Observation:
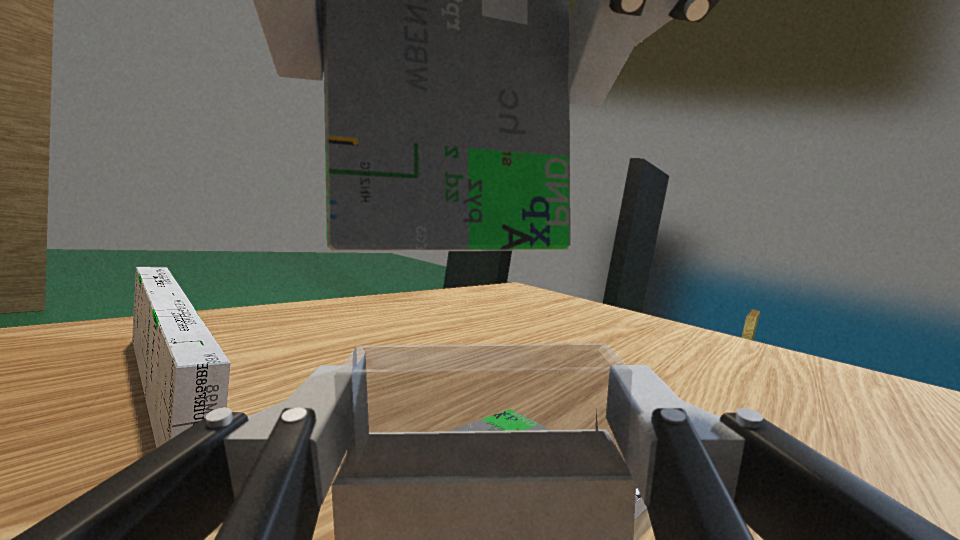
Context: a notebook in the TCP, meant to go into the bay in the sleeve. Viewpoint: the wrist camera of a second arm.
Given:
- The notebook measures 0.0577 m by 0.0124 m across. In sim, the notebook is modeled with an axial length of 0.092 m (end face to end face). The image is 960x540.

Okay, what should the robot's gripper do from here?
Swing the notebook's rear end 7° towards the camera, pivoting on its tip. Turn it 21° clockwise, as seen from its rear end. Move the notebook 6.6 mm right and 6.2 mm towards the camera. Then slide it straight in.
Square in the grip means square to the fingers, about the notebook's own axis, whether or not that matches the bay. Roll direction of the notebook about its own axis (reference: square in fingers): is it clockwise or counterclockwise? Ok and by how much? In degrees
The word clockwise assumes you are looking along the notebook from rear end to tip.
Counterclockwise, 11°
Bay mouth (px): (482, 356)
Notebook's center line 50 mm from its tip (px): (451, 41)
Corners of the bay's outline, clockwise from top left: (365, 348), (598, 346), (614, 364), (351, 367)
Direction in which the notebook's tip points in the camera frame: [0.01, 1.00, 0.02]
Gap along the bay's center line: 24.6 mm
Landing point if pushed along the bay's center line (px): (455, 348)
